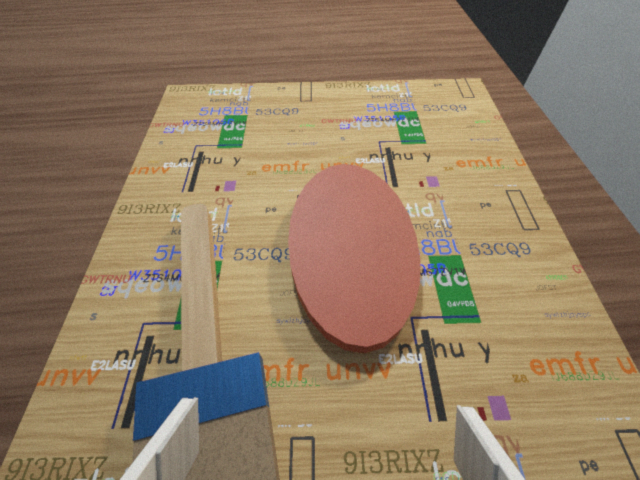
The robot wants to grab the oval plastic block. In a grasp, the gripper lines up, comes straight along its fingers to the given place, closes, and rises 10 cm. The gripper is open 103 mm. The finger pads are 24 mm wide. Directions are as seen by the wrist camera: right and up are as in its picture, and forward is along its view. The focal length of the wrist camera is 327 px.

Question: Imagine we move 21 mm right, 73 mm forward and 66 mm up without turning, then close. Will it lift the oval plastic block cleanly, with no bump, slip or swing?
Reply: Yes

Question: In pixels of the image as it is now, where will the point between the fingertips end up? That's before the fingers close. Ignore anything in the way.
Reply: (356, 255)

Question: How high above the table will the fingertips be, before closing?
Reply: 15 mm

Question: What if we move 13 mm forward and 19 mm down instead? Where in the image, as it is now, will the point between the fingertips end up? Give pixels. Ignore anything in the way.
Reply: (324, 454)

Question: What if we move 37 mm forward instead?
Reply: (324, 387)
